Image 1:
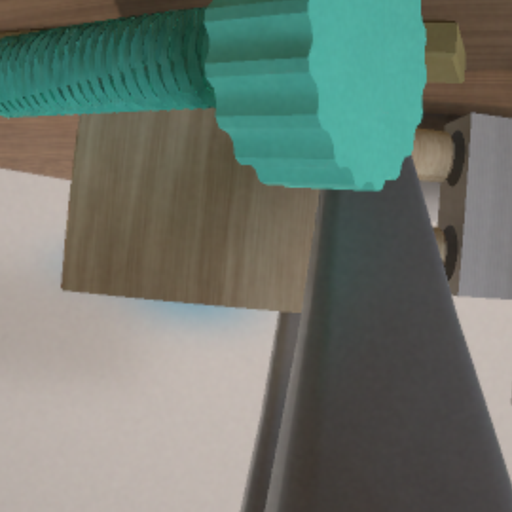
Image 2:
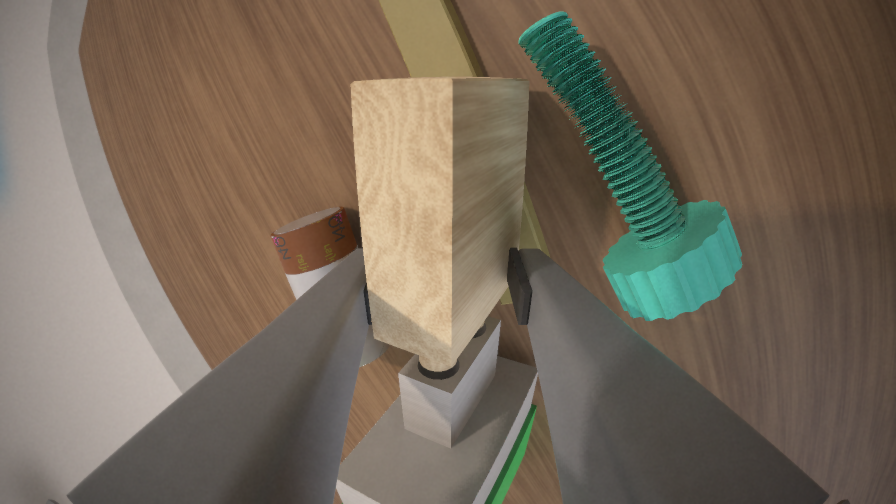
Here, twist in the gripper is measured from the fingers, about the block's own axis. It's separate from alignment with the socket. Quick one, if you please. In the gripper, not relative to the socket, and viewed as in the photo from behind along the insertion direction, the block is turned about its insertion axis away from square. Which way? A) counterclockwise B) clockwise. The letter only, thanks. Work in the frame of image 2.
B
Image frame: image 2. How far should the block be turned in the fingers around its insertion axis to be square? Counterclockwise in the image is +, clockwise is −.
27°
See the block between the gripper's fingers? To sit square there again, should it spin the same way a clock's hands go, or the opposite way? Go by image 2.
It should spin the opposite way to a clock's hands, by 27°.
